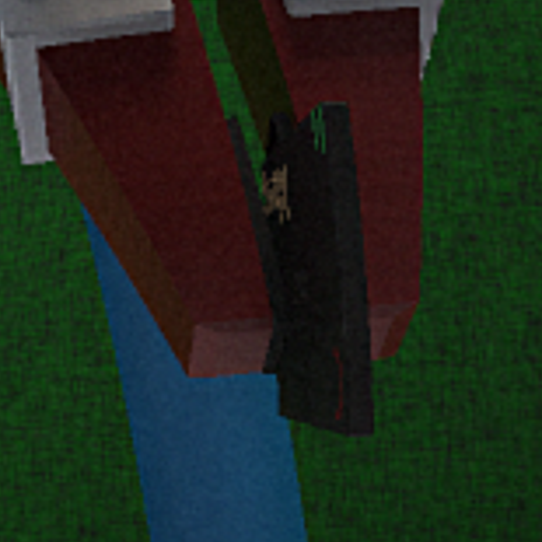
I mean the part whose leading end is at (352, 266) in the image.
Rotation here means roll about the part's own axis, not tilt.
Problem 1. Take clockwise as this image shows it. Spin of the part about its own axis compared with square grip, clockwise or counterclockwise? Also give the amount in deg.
4° clockwise
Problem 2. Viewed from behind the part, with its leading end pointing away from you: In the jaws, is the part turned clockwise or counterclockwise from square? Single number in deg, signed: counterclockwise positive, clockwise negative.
+4
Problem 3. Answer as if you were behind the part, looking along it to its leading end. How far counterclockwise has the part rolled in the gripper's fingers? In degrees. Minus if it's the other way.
+4
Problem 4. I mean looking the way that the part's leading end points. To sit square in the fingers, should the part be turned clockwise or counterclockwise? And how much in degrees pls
4° clockwise
